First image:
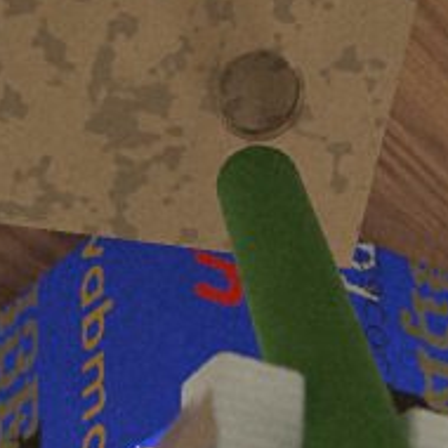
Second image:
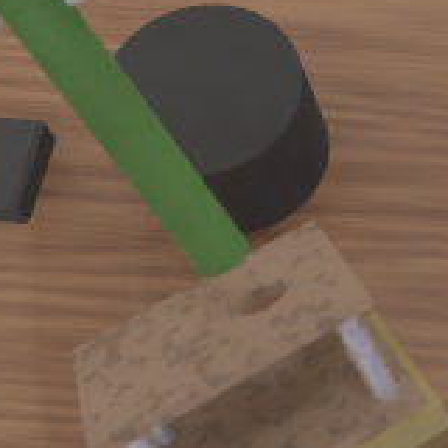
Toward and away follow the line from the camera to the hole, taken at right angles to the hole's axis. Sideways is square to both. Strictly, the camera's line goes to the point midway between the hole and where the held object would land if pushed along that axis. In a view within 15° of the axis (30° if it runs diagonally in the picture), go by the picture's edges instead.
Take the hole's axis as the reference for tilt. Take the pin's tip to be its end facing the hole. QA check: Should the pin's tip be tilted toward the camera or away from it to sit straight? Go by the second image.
The tip should be tilted 3° toward the camera.

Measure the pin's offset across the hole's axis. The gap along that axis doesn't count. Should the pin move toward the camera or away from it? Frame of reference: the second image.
away

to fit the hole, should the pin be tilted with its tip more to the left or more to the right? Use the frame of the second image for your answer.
left

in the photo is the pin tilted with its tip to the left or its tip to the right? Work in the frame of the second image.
right
